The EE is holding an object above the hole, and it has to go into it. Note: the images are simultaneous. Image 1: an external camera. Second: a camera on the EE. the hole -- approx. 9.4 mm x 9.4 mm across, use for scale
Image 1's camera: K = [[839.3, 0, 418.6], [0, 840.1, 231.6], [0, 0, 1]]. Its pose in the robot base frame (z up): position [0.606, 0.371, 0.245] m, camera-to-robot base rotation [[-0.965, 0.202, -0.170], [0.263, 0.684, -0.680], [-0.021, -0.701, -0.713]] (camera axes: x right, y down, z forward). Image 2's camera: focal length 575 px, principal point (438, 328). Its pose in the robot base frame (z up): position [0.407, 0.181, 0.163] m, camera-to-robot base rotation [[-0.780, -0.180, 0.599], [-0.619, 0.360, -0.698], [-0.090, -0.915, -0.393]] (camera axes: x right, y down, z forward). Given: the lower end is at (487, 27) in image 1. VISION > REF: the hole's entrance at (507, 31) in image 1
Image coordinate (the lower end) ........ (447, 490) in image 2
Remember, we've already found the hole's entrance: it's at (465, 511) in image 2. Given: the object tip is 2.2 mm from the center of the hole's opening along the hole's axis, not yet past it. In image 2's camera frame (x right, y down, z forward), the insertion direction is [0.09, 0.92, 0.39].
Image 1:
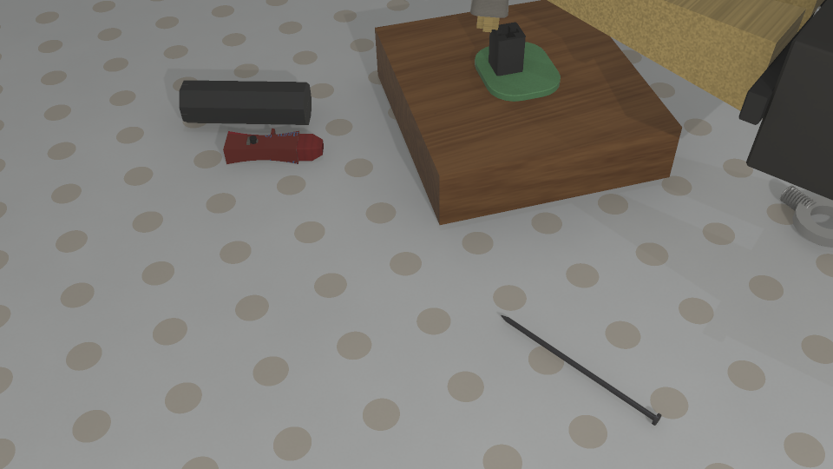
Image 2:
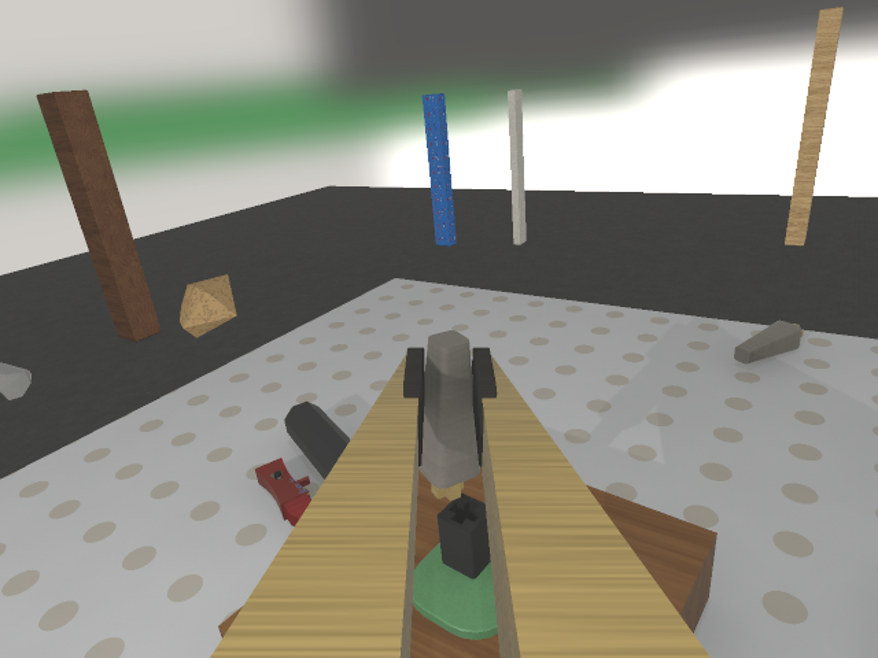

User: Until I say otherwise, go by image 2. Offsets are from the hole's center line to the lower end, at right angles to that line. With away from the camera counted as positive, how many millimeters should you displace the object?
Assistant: -7.4 mm
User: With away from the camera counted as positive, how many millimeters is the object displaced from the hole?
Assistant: 7.4 mm
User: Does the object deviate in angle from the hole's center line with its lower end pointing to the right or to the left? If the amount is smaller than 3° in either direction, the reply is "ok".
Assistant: Left
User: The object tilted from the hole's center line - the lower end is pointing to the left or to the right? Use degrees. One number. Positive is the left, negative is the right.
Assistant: 5.1
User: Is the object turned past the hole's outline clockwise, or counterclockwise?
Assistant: clockwise
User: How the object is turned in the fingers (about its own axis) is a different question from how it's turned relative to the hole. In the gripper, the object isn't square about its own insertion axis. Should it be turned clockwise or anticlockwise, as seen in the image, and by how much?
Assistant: clockwise, 31.3°
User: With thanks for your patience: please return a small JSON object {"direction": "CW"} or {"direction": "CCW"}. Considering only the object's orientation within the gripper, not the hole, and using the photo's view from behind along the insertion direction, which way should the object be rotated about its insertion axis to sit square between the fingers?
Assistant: {"direction": "CW"}
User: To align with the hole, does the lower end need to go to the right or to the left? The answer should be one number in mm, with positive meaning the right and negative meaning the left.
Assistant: 4.6
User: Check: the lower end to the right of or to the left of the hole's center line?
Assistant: Left
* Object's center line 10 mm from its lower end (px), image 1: (489, 5)
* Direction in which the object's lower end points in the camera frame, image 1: [-0.05, 0.74, 0.67]
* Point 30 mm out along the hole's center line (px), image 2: (457, 424)
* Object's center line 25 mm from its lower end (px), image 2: (448, 420)
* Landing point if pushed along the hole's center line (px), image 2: (448, 496)
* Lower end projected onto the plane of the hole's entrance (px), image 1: (487, 31)
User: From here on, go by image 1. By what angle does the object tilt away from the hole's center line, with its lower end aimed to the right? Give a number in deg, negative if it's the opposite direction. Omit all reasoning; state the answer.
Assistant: -3.5
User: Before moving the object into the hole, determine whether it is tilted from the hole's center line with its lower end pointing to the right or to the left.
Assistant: Left
